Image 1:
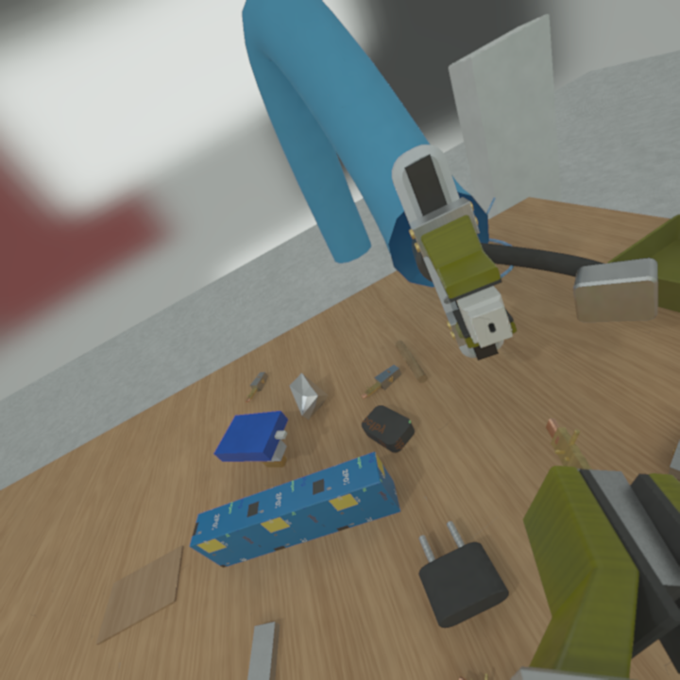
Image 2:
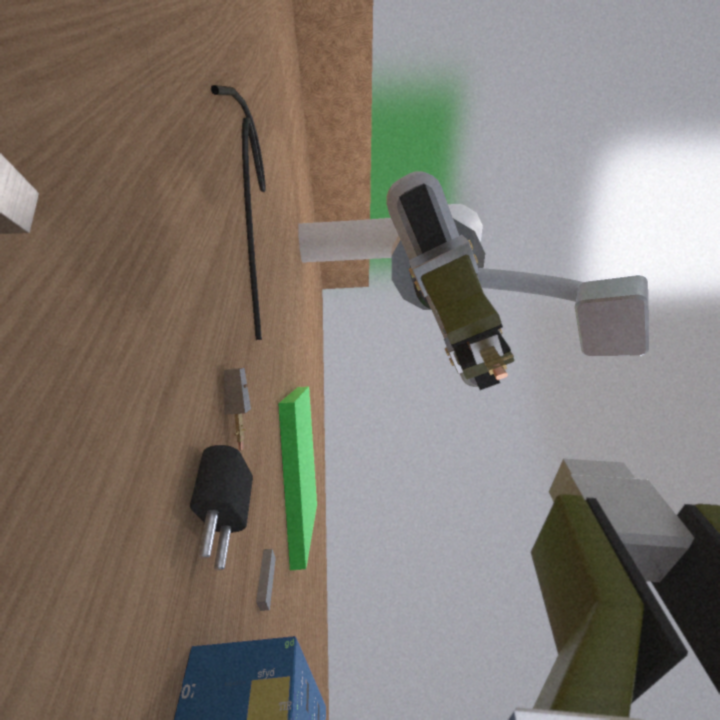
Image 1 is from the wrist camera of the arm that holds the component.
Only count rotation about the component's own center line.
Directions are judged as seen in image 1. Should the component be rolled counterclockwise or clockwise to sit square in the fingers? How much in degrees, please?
2° clockwise
